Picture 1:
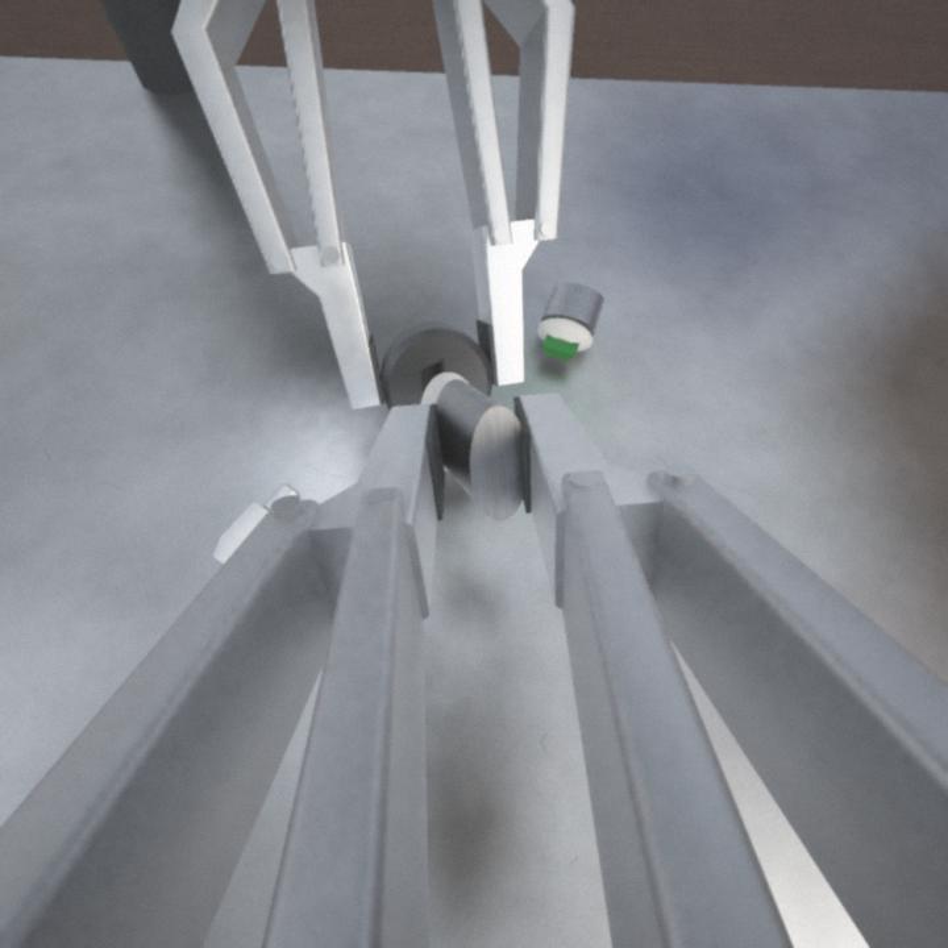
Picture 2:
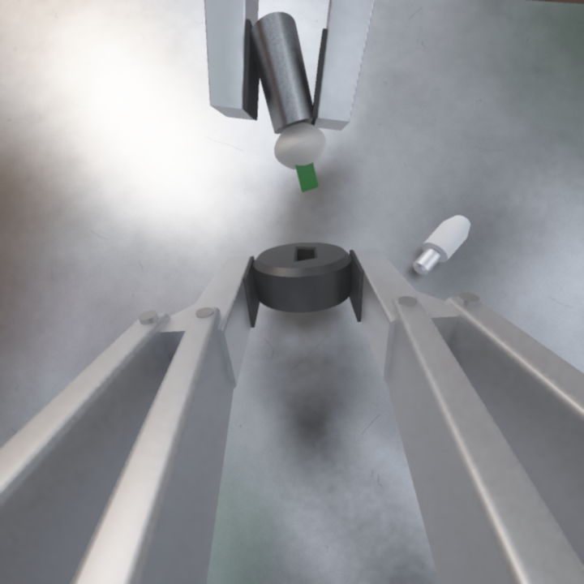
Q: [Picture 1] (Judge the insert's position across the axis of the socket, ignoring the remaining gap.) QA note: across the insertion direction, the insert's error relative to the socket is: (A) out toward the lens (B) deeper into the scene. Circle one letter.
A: A
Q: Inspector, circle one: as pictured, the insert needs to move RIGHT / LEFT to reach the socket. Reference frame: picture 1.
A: Right
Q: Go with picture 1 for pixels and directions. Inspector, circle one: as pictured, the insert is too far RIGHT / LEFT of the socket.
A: Left
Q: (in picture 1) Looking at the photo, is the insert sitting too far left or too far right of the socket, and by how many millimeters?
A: Too far left, 2.0 mm
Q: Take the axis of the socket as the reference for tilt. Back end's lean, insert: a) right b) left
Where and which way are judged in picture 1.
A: a
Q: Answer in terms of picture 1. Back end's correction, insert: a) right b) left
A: b
